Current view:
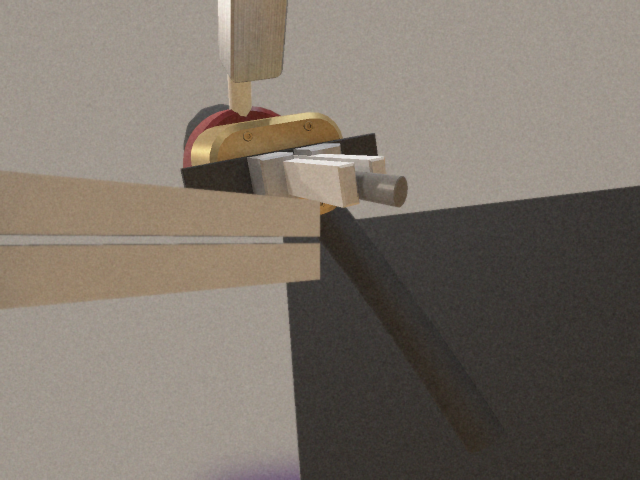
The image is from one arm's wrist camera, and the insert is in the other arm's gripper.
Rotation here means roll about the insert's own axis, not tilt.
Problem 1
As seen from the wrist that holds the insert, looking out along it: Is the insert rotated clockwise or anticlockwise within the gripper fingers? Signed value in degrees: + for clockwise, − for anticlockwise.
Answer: -16

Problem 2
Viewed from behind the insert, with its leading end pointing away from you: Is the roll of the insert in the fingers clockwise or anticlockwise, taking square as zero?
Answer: anticlockwise

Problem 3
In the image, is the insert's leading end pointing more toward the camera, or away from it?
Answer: toward

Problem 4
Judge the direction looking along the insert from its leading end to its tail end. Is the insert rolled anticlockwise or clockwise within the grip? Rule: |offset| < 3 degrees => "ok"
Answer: clockwise

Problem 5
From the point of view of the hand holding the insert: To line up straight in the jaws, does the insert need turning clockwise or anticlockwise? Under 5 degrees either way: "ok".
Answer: clockwise
